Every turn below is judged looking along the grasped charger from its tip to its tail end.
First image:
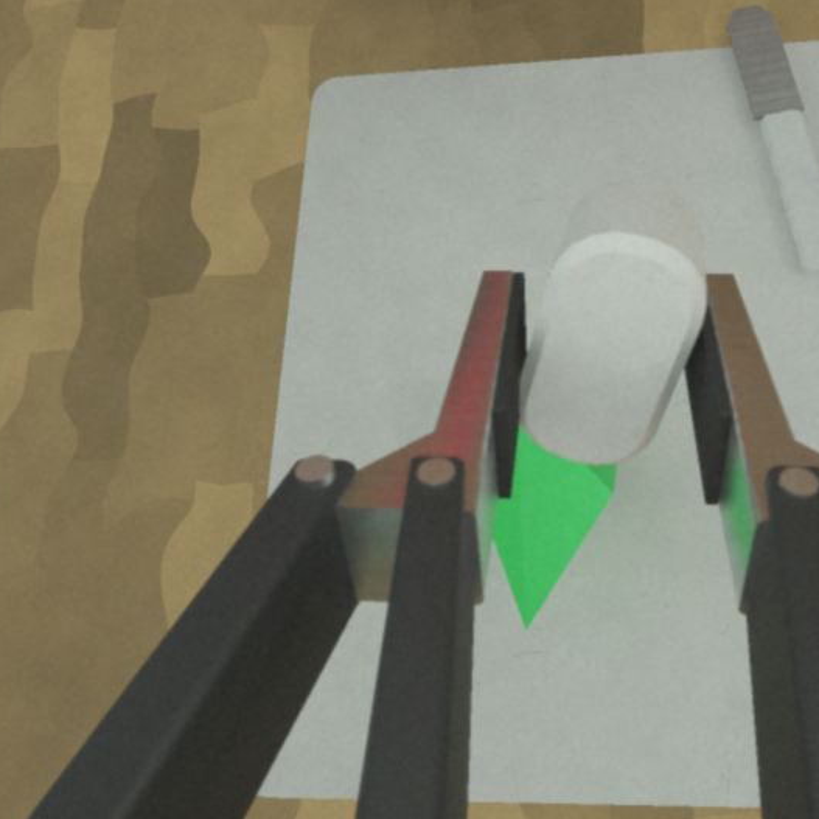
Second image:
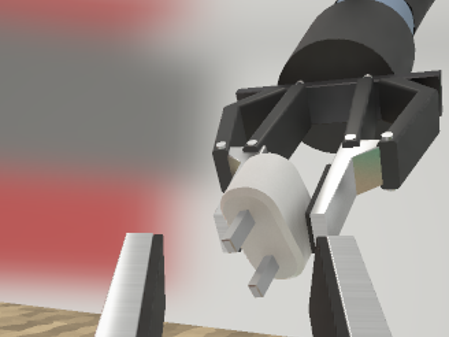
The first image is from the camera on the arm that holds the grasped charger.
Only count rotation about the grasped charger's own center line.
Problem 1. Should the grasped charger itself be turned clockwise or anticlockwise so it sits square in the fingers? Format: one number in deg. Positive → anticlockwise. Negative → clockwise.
-14
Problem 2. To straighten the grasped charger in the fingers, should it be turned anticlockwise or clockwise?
Clockwise
